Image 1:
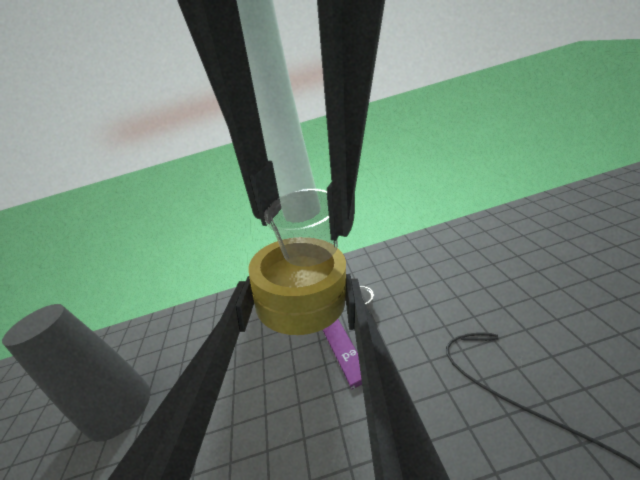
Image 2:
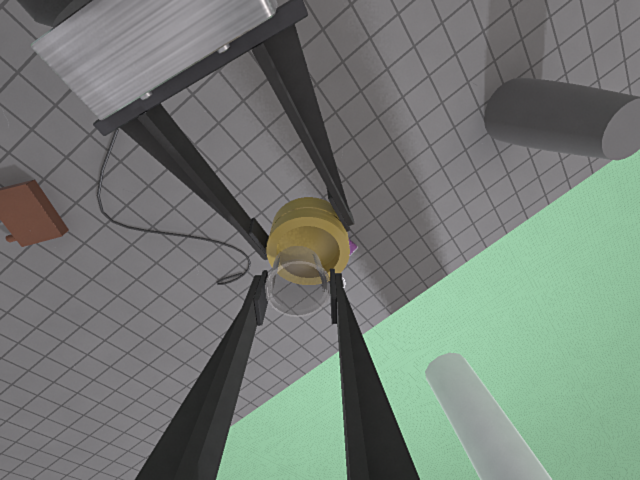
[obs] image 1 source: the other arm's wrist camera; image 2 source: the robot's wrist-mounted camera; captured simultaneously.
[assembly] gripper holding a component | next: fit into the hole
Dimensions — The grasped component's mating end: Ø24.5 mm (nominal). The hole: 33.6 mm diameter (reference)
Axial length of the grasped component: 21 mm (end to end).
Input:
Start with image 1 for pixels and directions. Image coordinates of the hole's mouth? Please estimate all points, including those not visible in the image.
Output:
(297, 263)
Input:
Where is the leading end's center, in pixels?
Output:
(310, 247)
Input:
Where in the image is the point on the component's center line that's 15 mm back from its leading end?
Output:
(303, 219)
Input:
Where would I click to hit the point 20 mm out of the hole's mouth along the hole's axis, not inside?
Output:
(294, 224)
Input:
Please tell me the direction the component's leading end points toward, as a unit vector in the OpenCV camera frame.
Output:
[0.17, 0.79, 0.59]
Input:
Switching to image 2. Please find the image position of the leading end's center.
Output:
(297, 267)
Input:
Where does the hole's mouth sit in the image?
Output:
(308, 253)
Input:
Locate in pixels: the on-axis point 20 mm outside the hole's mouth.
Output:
(306, 277)
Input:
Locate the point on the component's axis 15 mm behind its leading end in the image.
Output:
(298, 283)
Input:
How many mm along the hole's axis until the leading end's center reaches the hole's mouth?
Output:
8.0 mm
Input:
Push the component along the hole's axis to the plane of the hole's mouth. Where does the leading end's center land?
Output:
(298, 258)
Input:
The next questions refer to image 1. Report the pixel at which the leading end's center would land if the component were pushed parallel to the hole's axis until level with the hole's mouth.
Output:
(311, 262)
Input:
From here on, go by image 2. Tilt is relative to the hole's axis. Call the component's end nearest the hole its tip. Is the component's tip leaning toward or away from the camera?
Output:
It's leaning away from the camera.
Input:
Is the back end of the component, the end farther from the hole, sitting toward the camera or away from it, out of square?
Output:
Toward the camera
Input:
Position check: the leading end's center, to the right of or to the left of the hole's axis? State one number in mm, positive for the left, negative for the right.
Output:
5.2
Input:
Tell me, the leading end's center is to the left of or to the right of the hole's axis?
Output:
Left
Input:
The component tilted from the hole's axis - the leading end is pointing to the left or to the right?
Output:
Left
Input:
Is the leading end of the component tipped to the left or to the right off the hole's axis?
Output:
Left
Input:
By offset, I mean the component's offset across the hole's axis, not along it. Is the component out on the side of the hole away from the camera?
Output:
Yes
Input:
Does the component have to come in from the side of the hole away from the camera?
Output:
Yes
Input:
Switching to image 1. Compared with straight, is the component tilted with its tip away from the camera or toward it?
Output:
It's tilted with its tip away from the camera.
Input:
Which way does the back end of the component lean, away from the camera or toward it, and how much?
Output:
Toward the camera, 4 degrees.
